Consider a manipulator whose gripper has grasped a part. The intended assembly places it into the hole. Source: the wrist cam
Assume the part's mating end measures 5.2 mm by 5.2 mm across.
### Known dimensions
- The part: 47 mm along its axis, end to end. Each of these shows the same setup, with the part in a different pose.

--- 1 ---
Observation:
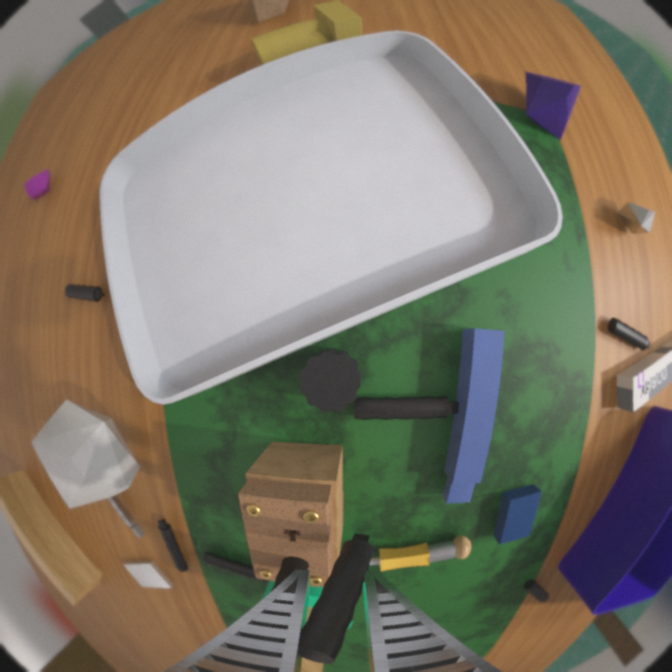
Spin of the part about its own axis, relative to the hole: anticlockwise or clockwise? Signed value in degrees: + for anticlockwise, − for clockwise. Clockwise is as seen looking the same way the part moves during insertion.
0
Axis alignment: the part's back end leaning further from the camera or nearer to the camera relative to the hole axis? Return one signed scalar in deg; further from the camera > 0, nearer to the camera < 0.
2
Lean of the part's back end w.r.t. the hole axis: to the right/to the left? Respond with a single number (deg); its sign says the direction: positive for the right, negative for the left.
-12
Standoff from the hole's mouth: 2 mm

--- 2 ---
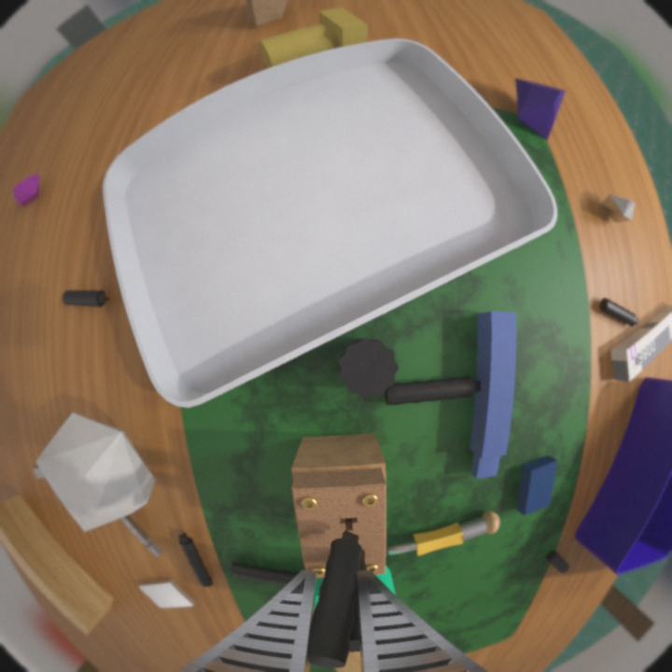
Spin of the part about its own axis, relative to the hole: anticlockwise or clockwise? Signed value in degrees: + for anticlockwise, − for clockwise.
-33
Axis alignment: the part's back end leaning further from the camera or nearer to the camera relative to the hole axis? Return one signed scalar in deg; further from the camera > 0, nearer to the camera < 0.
5
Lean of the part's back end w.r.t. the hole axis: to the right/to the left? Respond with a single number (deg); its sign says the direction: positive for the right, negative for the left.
-8
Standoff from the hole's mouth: 5 mm

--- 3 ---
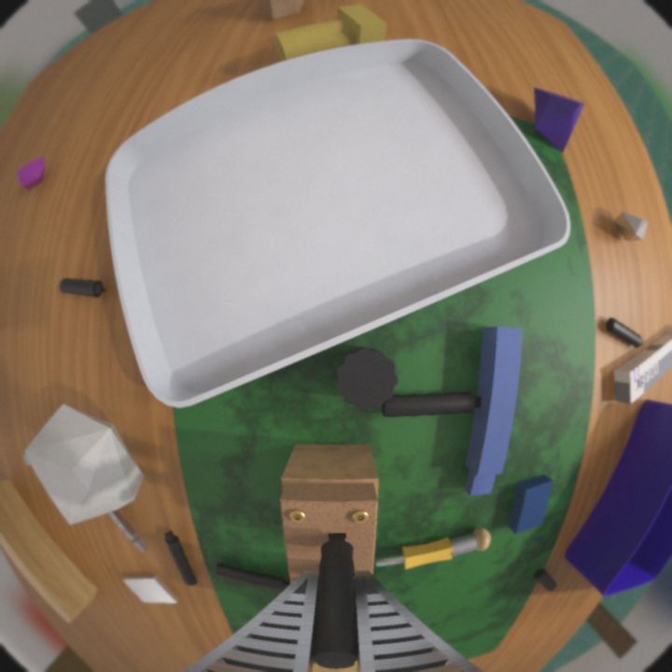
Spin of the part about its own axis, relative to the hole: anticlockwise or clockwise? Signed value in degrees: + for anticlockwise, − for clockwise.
0
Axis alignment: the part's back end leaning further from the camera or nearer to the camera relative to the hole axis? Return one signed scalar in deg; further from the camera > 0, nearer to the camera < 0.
0
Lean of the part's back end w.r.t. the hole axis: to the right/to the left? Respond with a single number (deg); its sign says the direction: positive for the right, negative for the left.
0
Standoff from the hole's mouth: 0 mm

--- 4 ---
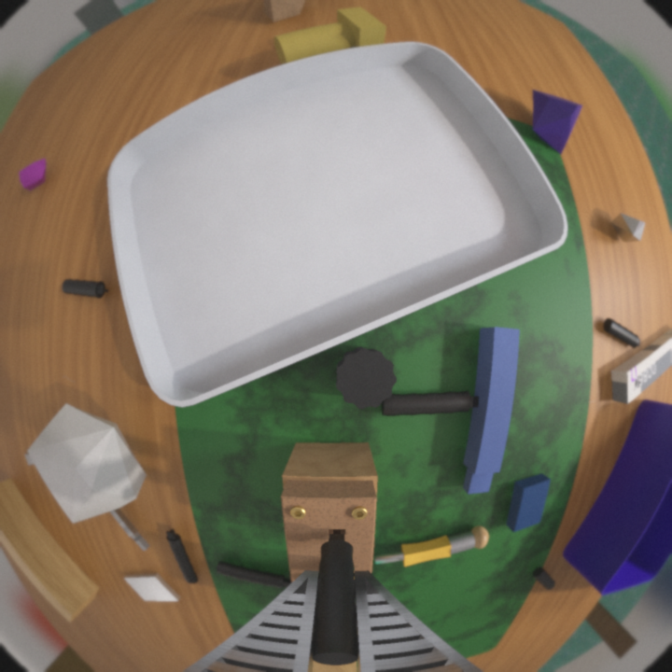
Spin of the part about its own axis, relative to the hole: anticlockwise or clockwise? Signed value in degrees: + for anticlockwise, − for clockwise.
0
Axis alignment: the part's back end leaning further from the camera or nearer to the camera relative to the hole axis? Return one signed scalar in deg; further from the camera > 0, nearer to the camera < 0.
0
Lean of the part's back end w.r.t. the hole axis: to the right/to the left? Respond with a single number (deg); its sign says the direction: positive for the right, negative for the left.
0
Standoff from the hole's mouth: 3 mm
